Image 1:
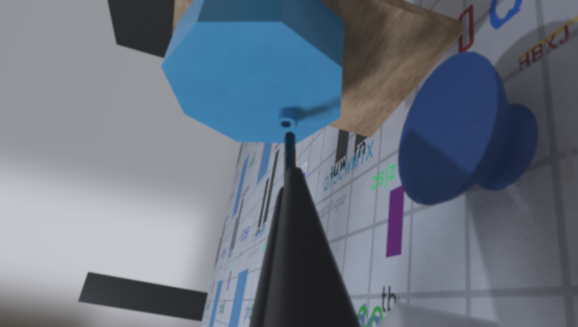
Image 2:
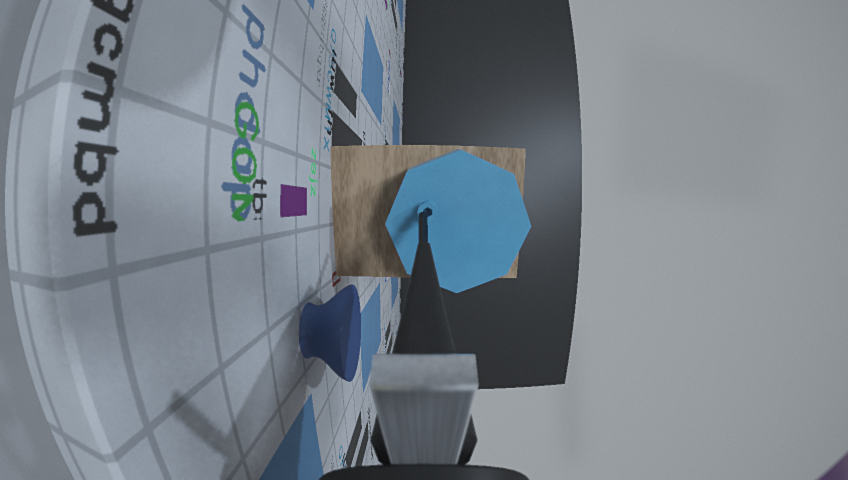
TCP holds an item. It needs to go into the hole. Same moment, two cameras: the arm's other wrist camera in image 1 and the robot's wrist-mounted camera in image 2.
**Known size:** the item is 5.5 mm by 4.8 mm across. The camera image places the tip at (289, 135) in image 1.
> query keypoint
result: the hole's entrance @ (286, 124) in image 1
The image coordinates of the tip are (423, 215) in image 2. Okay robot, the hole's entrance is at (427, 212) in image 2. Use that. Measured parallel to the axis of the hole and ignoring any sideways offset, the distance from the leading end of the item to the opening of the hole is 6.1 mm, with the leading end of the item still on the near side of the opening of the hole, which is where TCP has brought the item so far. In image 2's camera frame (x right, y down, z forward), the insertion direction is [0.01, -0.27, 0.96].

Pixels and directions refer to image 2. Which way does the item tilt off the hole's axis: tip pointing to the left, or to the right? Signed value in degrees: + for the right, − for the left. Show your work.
Tip at (423, 215)
20 mm back along its center line: (423, 236)
If it were straight, that would be at (422, 223)
The difference has a component of 0.5 px to the right
At about 1.97 px/mm, that's 0.5 / 1.97 = 0.3 mm
Its tail end leans asin(0.3 / 20) = 1° that way, so its tip points to the left
=> -1
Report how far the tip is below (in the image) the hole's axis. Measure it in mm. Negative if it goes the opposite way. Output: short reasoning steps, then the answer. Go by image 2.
Tip at (423, 215), hole at (427, 212)
Gap along the axis ≈ 6.1 mm
Pushed straight in, it lands at (423, 212)
Its miss has a component of 0.5 px toward the bottom of the picture
Scale that way ≈ 1.71 px/mm
Offset = 0.5 / 1.71 = 0.3 mm
=> +0.3
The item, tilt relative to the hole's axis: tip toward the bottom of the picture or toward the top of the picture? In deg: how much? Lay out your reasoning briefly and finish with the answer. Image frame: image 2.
Tip at (423, 215)
20 mm back along its center line: (423, 236)
If it were straight, that would be at (422, 223)
The difference has a component of 14.1 px toward the bottom of the picture
At about 1.91 px/mm, that's 14.1 / 1.91 = 7.4 mm
Its tail end leans asin(7.4 / 20) = 22° that way, so its tip points toward the top of the picture
=> 22° up
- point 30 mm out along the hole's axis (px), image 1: (279, 176)
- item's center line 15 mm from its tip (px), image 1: (289, 153)
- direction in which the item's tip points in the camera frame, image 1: [0.00, -0.61, 0.79]
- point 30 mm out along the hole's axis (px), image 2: (427, 224)
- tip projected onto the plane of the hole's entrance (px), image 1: (291, 125)
